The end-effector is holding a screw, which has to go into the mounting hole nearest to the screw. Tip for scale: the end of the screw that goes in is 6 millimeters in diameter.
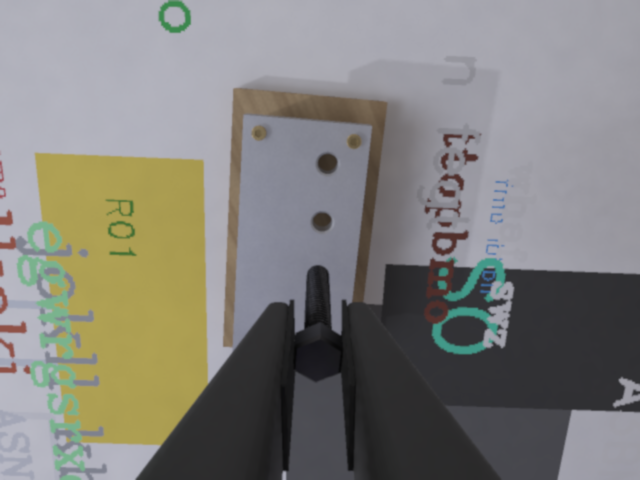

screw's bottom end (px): (317, 274)
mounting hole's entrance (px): (322, 222)
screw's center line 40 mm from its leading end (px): (317, 359)
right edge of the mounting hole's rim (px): (332, 222)
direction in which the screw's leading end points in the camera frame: [0.00, -0.34, 0.94]
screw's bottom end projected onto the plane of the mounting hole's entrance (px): (317, 223)

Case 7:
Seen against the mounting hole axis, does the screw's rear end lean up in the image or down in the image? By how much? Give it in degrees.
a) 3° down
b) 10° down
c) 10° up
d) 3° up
a

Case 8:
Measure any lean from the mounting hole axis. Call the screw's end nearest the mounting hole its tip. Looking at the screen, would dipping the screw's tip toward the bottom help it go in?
Yes

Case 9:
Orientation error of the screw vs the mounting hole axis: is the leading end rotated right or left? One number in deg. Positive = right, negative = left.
0

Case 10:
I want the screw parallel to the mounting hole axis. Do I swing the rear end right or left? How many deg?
0°
